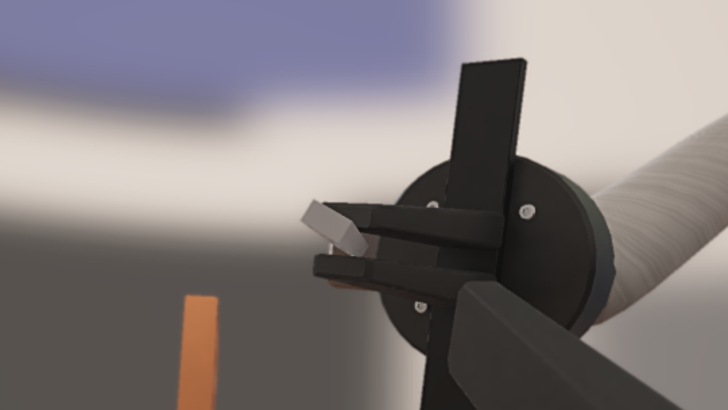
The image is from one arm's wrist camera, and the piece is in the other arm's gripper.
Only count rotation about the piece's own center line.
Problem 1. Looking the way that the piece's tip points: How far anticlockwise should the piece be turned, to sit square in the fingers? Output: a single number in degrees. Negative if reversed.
-25
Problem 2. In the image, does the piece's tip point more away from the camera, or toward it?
Toward
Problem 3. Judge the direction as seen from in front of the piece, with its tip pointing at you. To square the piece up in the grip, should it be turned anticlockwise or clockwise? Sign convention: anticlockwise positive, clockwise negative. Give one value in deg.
25
